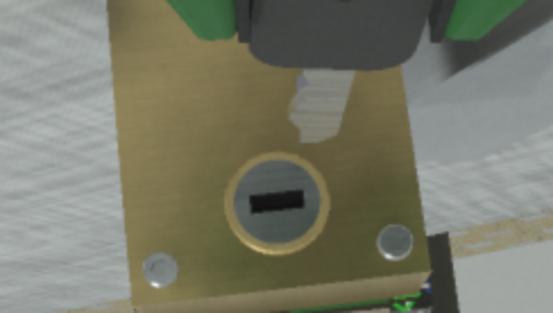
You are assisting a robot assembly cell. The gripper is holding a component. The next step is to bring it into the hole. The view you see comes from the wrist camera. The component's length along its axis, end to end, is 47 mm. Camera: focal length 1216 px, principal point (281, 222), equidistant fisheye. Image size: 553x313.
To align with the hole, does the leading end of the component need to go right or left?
left

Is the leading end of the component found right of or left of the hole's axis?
right

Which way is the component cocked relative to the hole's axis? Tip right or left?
left

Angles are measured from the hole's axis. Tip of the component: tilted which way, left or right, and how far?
6° to the left

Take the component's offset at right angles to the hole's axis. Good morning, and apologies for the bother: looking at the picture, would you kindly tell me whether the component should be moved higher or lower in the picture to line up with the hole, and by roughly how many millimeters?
Lower, by 8.9 mm

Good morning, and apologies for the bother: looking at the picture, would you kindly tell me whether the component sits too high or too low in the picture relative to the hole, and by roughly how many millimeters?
Too high, by 8.9 mm

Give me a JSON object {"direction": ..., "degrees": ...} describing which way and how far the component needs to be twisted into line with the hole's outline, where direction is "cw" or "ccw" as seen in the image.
{"direction": "ccw", "degrees": 6}

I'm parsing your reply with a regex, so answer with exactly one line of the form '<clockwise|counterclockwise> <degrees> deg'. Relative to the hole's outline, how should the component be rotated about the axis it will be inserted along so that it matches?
counterclockwise 6 deg

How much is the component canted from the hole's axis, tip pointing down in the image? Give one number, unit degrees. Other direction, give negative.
13
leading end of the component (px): (308, 135)
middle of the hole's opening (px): (277, 201)
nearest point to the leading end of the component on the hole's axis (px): (276, 188)
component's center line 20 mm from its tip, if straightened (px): (309, 96)
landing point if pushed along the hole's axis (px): (307, 150)
